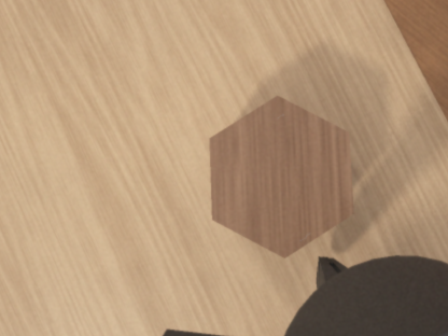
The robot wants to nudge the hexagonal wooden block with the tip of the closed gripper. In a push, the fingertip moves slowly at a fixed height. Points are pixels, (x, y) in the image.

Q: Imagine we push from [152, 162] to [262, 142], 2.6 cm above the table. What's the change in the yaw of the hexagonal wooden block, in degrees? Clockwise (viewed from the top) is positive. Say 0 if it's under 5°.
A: 24

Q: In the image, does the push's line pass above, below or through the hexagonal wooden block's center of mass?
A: Above it

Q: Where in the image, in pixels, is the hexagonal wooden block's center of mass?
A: [279, 175]

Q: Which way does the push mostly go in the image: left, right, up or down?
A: right
